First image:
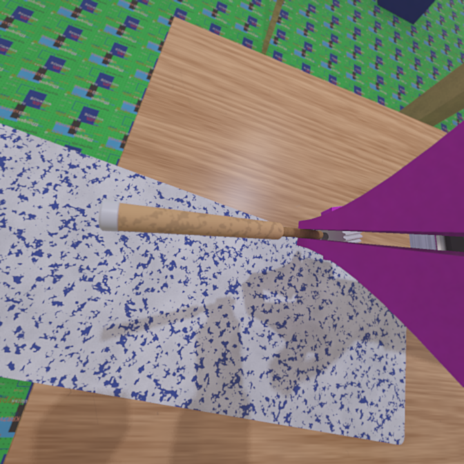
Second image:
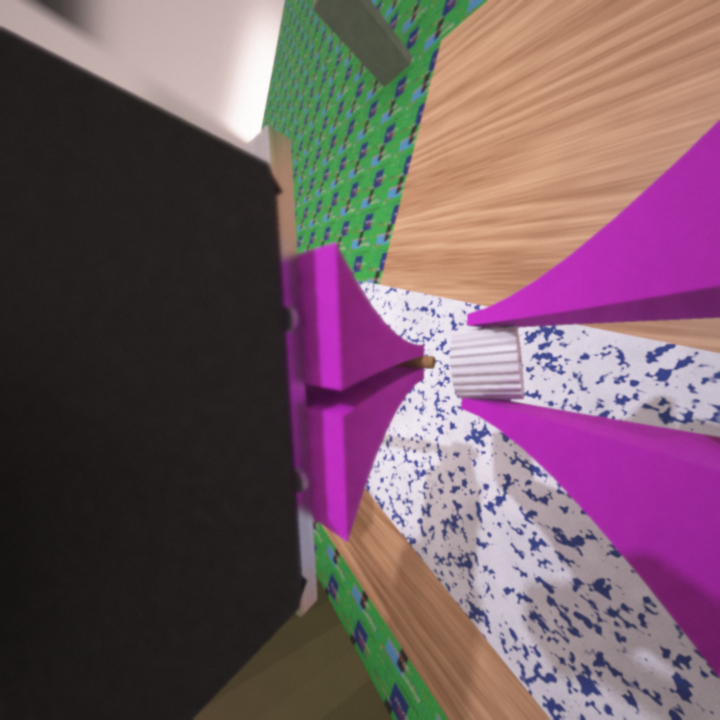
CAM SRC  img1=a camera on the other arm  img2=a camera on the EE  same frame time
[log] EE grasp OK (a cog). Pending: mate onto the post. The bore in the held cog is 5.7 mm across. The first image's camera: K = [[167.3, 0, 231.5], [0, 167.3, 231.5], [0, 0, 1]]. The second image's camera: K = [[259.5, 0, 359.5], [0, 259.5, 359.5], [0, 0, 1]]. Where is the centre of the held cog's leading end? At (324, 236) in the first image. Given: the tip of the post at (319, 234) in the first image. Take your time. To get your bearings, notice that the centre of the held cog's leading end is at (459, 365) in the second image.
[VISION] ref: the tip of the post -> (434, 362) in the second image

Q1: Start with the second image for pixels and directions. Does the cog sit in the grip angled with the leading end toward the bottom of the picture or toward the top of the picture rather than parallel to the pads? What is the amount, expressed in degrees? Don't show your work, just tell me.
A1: 8 deg down
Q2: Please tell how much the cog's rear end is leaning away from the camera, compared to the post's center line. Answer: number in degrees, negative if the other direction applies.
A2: -1
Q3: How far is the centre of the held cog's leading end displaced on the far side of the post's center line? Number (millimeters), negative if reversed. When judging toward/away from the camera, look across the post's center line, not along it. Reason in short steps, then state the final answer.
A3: The second image: leading end at (459, 365), post at (434, 362)
The first image: leading end at (324, 236), post at (319, 234)
Let g be the gap along the axis, d the offset away from the second image's camera, and s the offset downward in the second image
s ≈ 0.3 mm
In the second image it looks 9.5 mm out along the axis: 0.95 g + 0.31 d = 9.5
In the first image it looks 3.1 mm out along the axis: 0.54 g - 0.83 d + 0.15 s = 3.1
Solving: g = 9.2 mm, d = 2.3 mm
=> +2.3
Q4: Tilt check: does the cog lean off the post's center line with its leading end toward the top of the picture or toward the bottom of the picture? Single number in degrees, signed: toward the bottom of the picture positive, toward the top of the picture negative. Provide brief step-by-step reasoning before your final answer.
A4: Leading end at (459, 365)
20 mm back along its center line: (518, 360)
If it were straight, that would be at (519, 369)
The difference has a component of 8.4 px toward the top of the picture
At about 2.88 px/mm, that's 8.4 / 2.88 = 2.9 mm
Its rear end leans asin(2.9 / 20) = 8° that way, so its leading end points toward the bottom of the picture
=> +8
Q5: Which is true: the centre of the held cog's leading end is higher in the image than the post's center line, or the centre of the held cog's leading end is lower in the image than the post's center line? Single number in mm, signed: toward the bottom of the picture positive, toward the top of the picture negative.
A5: +0.3
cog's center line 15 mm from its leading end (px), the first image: (337, 234)
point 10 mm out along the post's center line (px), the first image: (328, 235)
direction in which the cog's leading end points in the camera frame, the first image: [-0.87, 0.08, -0.49]
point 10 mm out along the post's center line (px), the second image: (459, 364)
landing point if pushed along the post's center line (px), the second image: (435, 363)
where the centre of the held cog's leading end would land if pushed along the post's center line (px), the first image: (315, 235)
